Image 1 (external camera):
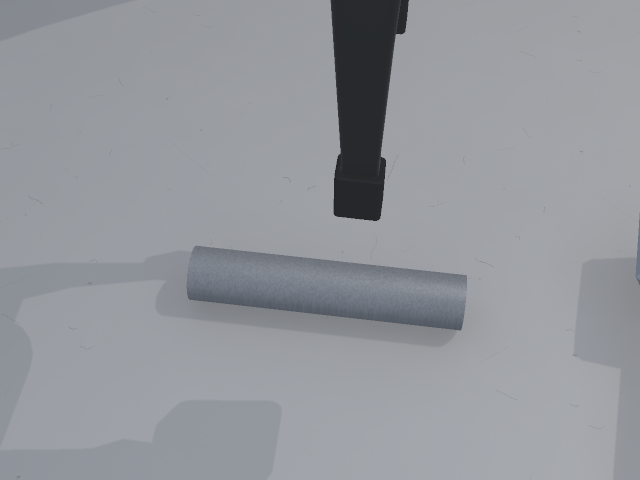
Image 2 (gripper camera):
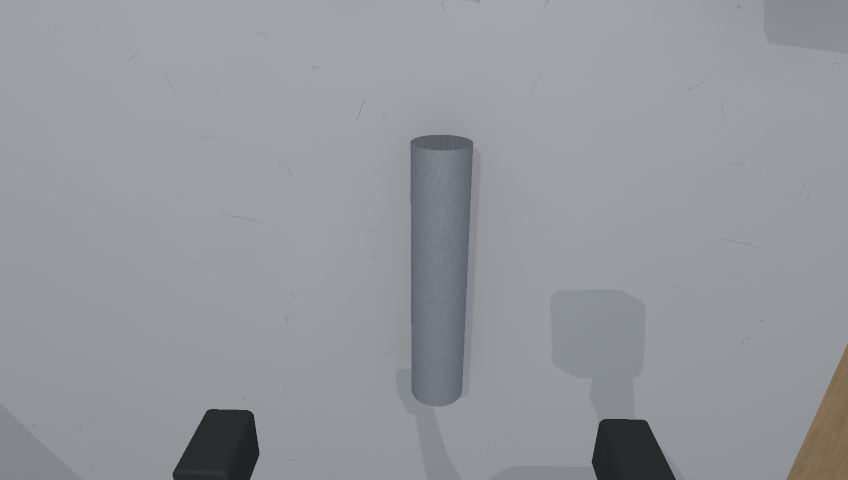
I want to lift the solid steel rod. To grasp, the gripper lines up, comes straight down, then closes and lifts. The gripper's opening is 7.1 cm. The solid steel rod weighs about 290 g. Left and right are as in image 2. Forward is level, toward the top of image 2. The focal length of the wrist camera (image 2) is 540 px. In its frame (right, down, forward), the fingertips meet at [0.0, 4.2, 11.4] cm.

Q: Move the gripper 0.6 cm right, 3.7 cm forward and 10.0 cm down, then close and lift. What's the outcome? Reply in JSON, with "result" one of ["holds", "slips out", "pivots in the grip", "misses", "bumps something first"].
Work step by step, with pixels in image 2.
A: Open fingertips: [345, 142] and [548, 146]
Their height above the table: 0.4 cm
Way in: clear.
The fingers overlap it by 1.7 cm from their tips.
Width at the pads: 2.0 cm
Once gripped, the pads press on it head-on.
Weight: about 290 g
Center of mass: [439, 278], 5.0 cm horizontally from the middle of where it's gripped
The pads can hold that.
Answer: {"result": "holds"}

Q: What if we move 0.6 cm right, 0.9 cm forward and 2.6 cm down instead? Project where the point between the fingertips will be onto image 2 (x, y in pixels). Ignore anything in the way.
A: [449, 330]
